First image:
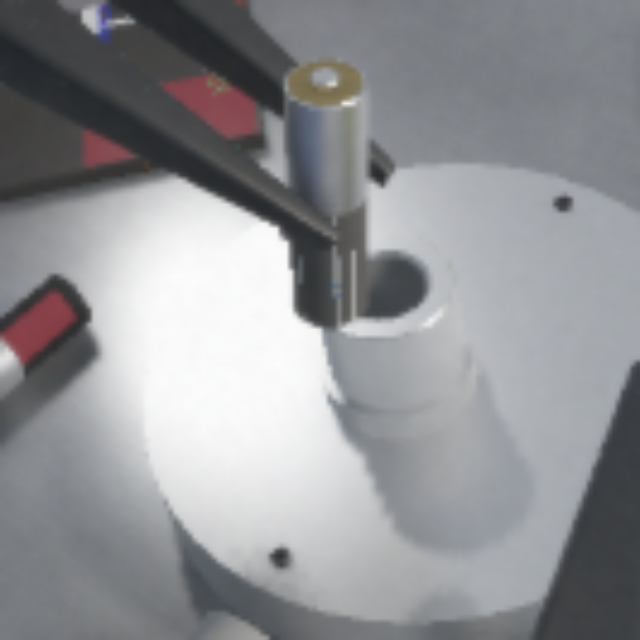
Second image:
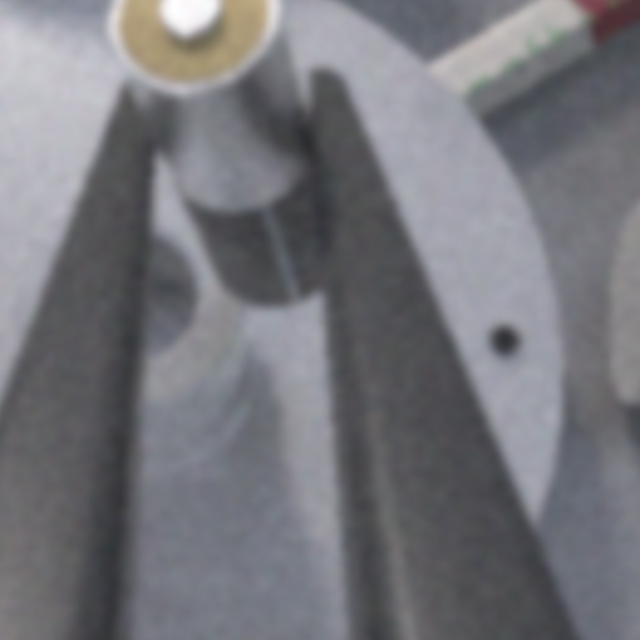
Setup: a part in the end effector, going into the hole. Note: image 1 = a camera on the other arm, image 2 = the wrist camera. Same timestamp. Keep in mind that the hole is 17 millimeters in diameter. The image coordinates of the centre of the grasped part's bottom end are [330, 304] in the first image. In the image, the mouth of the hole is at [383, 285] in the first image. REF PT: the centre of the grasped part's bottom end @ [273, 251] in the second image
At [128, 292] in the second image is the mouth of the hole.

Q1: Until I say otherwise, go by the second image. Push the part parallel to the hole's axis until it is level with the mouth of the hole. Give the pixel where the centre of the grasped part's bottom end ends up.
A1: [271, 285]

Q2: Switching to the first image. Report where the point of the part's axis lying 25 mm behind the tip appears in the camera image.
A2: [327, 198]

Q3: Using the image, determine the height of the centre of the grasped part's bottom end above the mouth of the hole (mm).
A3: 12.1

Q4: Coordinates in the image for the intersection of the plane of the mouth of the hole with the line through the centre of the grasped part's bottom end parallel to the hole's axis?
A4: [339, 346]

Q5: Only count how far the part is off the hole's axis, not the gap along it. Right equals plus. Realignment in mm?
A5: 10.7 mm

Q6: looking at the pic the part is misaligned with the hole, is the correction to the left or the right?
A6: to the right

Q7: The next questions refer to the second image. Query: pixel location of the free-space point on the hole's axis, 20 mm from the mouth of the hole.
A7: [114, 234]

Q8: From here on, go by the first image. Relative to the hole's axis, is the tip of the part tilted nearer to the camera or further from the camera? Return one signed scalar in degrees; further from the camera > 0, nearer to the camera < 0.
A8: -4

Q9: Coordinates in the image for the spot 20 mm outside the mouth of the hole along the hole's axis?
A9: [369, 213]

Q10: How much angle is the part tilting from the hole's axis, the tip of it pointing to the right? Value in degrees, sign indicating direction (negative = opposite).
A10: -8

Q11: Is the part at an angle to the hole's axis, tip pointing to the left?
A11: Yes

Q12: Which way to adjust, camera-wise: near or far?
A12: Far.

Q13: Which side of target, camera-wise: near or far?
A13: Near.

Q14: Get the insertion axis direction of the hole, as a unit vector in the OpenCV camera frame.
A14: [0.04, 0.63, 0.78]

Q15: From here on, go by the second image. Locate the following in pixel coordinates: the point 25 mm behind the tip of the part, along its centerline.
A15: [239, 151]

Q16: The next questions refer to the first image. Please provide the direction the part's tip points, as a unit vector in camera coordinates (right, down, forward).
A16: [-0.08, 0.71, 0.70]
